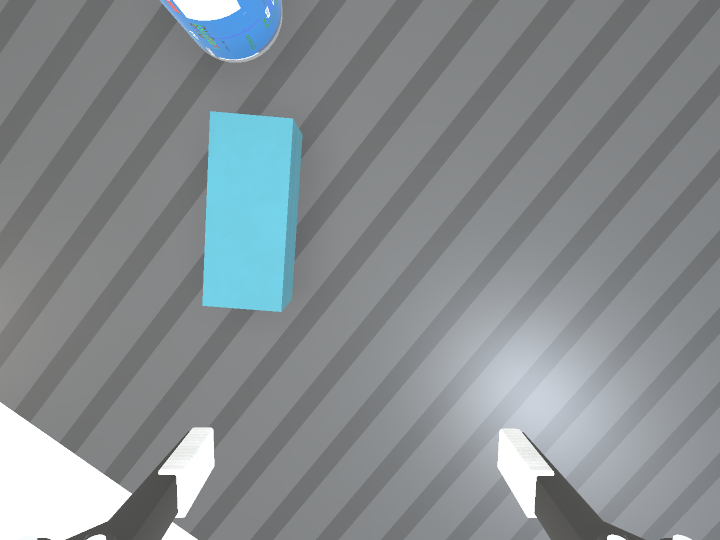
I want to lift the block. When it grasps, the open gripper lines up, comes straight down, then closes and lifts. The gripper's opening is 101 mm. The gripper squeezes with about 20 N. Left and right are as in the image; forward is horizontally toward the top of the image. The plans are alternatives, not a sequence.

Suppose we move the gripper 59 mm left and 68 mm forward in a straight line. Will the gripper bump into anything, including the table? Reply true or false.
false

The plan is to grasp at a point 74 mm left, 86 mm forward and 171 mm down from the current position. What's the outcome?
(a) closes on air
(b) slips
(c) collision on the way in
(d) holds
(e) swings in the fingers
d
